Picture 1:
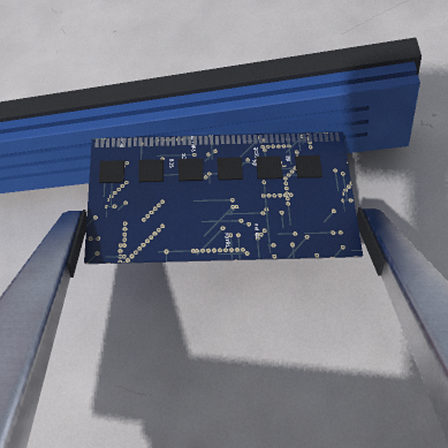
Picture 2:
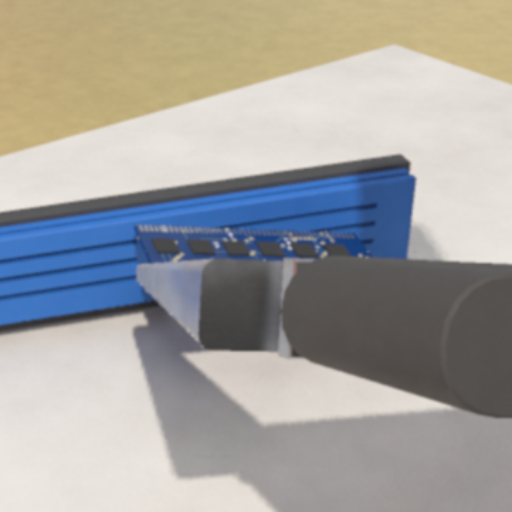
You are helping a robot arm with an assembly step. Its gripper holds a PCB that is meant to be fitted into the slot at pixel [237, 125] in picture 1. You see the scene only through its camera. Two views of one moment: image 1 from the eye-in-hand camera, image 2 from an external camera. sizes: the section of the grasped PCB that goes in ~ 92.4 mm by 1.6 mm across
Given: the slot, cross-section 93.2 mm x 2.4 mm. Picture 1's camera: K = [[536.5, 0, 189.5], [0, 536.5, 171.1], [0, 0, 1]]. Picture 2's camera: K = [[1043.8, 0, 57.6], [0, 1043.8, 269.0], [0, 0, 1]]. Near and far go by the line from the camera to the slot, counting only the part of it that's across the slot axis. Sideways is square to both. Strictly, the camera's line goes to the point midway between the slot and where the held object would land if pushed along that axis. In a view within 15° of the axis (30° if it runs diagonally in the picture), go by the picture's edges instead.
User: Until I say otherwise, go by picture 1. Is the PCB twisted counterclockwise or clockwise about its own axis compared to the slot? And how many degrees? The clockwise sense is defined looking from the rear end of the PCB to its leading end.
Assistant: 13 degrees clockwise
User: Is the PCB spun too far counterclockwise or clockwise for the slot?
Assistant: Clockwise
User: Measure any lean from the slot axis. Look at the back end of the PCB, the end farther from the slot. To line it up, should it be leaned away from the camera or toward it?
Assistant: Toward it
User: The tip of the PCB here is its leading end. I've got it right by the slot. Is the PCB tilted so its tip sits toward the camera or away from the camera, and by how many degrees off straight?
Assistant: Tip toward the camera, 7°
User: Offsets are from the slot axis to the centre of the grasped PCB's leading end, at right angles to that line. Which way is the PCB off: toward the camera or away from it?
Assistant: Away from the camera, 1.8 mm.
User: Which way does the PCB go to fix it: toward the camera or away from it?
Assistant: Toward the camera, 1.8 mm.
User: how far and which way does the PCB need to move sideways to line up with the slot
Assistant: 7.6 mm right
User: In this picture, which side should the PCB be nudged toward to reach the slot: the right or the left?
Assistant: It should be nudged toward the right.
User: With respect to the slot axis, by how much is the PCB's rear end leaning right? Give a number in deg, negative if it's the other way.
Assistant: +2
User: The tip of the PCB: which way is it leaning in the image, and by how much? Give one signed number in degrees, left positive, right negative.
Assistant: 2°
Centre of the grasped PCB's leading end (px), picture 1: (217, 135)
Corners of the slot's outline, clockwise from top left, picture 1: (121, 138), (364, 106), (364, 110), (123, 142)
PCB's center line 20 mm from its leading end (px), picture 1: (219, 185)
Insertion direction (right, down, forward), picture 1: [0.01, -0.85, 0.53]
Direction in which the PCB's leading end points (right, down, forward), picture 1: [-0.02, -0.91, 0.42]
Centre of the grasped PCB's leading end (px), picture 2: (247, 230)
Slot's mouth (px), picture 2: (264, 222)
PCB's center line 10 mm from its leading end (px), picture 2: (256, 245)
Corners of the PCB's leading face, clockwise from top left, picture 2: (140, 224), (349, 232), (348, 235), (139, 228)
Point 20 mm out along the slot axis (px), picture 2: (282, 246)
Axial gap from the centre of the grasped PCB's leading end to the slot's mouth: 3.2 mm
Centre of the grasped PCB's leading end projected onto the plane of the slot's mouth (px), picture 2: (244, 226)
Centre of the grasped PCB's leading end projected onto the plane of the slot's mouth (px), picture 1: (217, 128)
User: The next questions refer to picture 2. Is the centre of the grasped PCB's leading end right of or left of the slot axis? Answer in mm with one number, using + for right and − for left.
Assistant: -6.9
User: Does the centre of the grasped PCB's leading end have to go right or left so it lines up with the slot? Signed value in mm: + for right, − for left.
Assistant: +6.9
